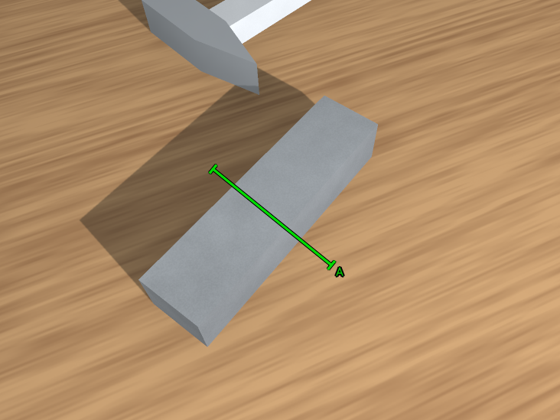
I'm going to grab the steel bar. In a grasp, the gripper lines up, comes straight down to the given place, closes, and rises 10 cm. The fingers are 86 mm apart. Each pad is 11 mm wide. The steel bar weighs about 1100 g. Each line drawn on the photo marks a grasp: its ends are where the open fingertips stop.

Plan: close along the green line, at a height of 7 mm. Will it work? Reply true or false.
true
